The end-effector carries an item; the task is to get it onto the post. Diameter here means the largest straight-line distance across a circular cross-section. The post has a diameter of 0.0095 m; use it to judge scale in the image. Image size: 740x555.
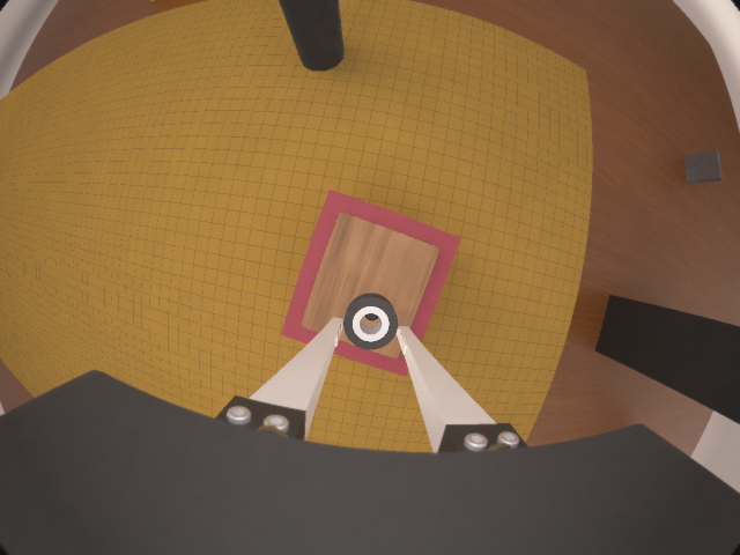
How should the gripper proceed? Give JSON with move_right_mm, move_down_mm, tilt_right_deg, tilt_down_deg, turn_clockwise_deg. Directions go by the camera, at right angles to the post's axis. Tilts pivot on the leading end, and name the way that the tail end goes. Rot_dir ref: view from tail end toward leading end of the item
{"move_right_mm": 1.1, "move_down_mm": -1.8, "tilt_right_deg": 1, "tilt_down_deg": 1, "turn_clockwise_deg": 0}
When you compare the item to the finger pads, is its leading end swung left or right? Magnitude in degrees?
0°
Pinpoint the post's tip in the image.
x=372, y=313
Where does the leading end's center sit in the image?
x=370, y=317
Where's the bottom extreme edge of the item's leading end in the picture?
x=370, y=340
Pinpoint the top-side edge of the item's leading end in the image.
x=370, y=292
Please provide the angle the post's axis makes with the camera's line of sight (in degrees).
13
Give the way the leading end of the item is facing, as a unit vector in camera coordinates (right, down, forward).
[-0.01, -0.09, 1.00]
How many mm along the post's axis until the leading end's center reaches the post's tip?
Hard to tell from nearly end-on: about 0 to 6 mm. A side view would help.
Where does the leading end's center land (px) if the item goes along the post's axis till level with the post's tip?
x=370, y=316
